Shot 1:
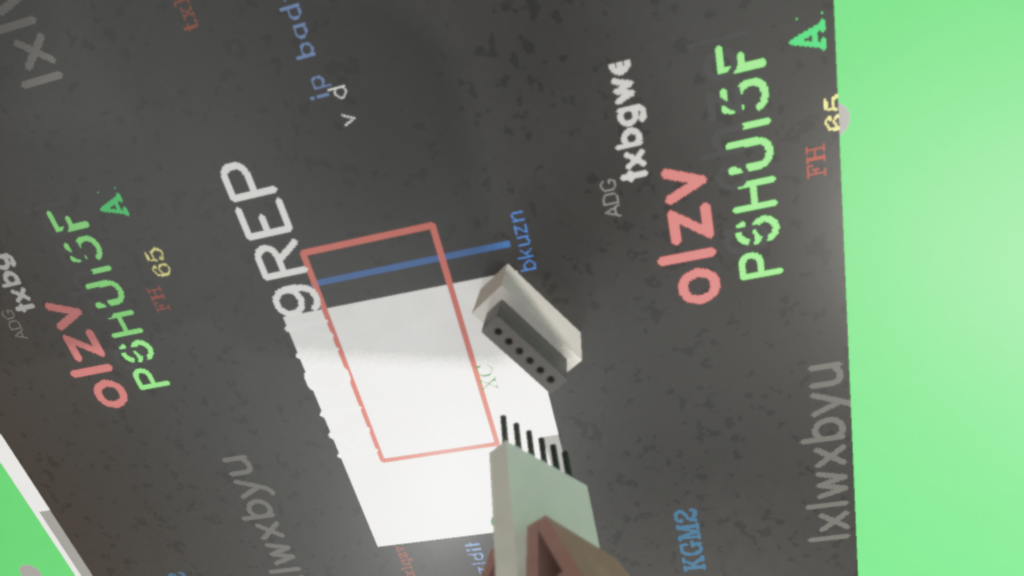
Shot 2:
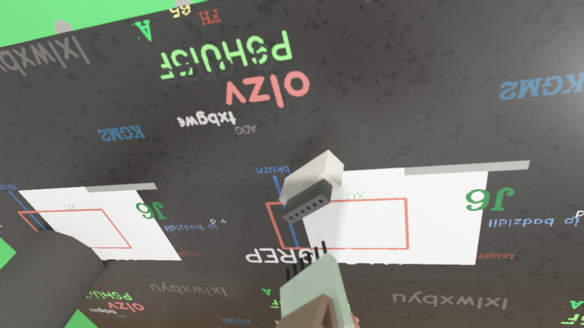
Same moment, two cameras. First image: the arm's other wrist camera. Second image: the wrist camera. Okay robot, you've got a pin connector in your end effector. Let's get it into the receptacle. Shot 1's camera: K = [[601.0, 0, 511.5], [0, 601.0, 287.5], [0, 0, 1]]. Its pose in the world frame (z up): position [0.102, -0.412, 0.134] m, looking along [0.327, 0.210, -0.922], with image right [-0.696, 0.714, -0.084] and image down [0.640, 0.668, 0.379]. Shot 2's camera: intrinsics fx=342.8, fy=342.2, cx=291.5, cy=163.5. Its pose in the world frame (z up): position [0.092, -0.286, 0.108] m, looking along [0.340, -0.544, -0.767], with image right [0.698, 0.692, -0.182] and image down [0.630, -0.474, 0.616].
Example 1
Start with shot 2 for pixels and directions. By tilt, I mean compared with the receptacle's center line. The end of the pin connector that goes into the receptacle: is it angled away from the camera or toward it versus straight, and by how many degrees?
Away from the camera, 10.8°

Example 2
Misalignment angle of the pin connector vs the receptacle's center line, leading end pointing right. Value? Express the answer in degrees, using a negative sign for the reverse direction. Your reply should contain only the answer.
-13.8

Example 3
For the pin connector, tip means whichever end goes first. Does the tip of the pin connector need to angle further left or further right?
Further right

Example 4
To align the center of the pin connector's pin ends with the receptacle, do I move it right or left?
left

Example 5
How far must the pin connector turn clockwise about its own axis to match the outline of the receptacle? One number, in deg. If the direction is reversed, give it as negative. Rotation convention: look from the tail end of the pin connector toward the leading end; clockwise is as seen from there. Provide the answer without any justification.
0.0

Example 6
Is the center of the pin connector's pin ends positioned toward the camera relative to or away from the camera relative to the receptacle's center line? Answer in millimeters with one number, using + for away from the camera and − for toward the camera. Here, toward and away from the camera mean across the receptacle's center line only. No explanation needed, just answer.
-4.1

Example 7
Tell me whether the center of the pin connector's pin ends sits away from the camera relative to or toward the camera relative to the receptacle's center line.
toward
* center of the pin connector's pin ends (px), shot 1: (534, 435)
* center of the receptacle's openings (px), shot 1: (524, 356)
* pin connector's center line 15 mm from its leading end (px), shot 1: (544, 502)
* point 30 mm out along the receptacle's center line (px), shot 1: (514, 432)
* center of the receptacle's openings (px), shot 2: (305, 210)
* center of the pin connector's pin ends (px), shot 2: (304, 256)
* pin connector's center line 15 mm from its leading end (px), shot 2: (310, 290)
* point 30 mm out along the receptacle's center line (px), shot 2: (292, 271)
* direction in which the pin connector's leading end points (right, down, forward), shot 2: [-0.08, -0.49, 0.87]
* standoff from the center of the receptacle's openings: 25.6 mm
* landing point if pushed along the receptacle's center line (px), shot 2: (314, 205)
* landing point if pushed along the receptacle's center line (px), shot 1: (540, 370)

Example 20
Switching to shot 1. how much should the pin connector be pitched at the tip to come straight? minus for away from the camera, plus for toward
-14.2°

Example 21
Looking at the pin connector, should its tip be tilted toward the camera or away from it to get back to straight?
away
